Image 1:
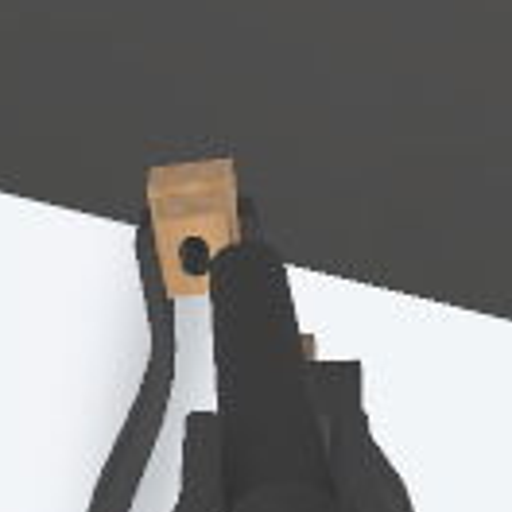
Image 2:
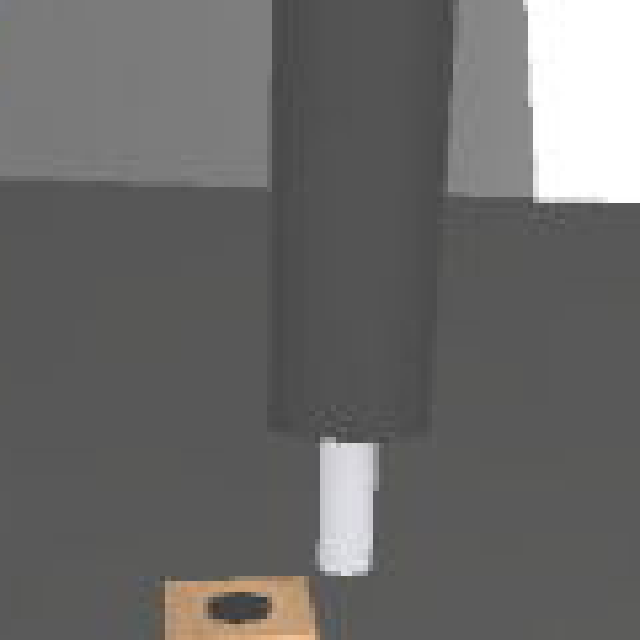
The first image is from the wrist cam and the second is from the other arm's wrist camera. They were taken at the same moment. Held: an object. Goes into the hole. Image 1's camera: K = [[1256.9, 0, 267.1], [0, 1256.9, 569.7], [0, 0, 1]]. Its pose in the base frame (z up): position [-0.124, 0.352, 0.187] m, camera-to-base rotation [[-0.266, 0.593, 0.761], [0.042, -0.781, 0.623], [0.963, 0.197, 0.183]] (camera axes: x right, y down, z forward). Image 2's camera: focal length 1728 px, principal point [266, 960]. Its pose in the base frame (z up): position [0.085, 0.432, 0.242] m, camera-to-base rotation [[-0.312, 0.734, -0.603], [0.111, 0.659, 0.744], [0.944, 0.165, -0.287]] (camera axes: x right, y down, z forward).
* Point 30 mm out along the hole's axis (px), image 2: [221, 134]
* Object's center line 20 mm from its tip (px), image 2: [355, 253]
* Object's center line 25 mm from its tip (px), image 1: [253, 322]
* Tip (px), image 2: [344, 563]
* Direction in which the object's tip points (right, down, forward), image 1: [-0.06, -0.53, 0.84]
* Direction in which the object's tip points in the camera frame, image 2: [-0.01, 0.87, 0.49]
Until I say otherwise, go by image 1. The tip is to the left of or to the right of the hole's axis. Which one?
Right
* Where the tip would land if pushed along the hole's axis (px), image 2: [344, 605]
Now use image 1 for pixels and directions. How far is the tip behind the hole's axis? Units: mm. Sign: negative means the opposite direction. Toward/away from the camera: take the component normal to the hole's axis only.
-0.7
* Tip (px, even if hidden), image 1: [244, 260]
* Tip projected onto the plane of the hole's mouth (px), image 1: [244, 253]
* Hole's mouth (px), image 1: [194, 256]
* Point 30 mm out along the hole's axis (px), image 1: [189, 336]
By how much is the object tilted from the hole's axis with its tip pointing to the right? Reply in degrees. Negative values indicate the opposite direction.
-2
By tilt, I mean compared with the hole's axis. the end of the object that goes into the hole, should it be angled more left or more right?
right
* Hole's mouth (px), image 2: [238, 607]
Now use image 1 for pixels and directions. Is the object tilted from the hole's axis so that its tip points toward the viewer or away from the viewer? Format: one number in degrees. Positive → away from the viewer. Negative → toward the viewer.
2
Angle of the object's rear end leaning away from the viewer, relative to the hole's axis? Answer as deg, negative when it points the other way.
-2
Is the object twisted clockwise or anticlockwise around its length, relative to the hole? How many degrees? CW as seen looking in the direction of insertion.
Clockwise, 6 degrees
